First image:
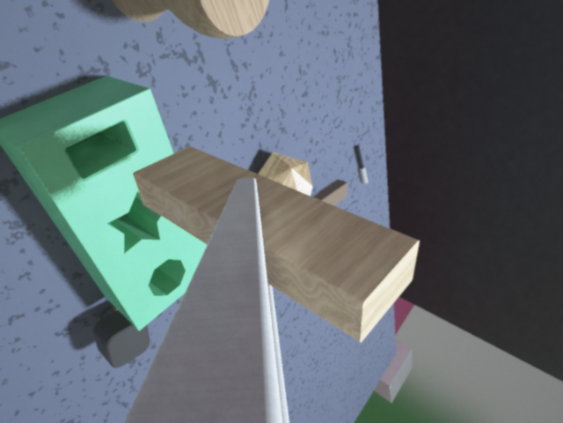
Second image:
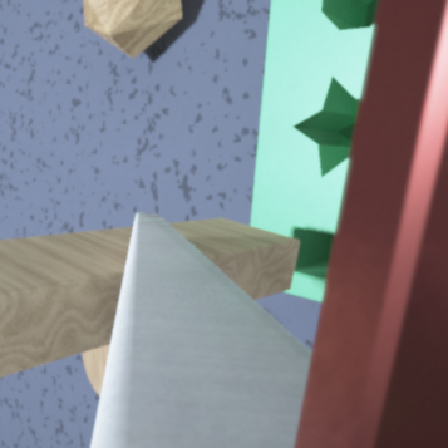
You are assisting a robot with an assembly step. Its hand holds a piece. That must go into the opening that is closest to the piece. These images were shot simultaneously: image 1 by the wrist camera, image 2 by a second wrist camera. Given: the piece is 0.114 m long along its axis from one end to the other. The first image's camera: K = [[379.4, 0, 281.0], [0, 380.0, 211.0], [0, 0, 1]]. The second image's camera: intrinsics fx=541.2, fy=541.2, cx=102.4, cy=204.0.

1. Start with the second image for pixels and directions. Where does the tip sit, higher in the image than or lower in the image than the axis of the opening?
Higher

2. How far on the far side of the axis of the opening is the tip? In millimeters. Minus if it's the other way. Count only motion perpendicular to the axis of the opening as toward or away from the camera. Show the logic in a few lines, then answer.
The second image: tip at (253, 252), opening at (328, 256)
The first image: tip at (167, 174), opening at (104, 150)
Let g be the gap along the axis, d the offset away from the second image's camera, and s the offset downward in the second image
s ≈ -7.5 mm
In the second image it looks 22.7 mm out along the axis: 0.42 g + 0.9 d + 0.03 s = 22.7
In the first image it looks -3.8 mm across the axis (down is positive): -0.98 d - 0.2 s = -3.8
Solving: g = 43.0 mm, d = 5.4 mm
So: 5.4

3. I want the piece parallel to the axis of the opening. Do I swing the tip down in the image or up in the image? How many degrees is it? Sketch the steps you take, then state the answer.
Tip at (253, 252)
50 mm back along its center line: (158, 270)
If it were straight, that would be at (158, 270)
The difference has a component of 0.0 px down in the image
At about 3.59 px/mm, that's 0.0 / 3.59 = 0.0 mm
Its tail end leans asin(0.0 / 50) = 0° that way
So: 0°

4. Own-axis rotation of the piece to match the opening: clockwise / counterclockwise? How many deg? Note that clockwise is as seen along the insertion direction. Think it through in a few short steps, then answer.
Across its tip, its midline runs from (249, 275) to (258, 227)
Matched to the opening, that would run from (251, 276) to (255, 227)
So it's rolled about 5° clockwise
So: Counterclockwise, 5°

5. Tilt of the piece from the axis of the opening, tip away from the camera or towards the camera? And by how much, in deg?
0°
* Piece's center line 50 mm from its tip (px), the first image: (240, 212)
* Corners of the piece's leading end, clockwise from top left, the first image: (132, 172), (190, 145), (198, 176), (143, 205)
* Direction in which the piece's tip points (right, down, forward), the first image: [-0.74, -0.35, 0.57]
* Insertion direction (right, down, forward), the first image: [-0.74, -0.35, 0.57]
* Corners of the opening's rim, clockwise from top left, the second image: (292, 227), (375, 241), (369, 289), (288, 270)
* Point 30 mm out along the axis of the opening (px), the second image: (291, 266)
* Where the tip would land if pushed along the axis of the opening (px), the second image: (311, 241)
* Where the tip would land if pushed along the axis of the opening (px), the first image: (121, 151)
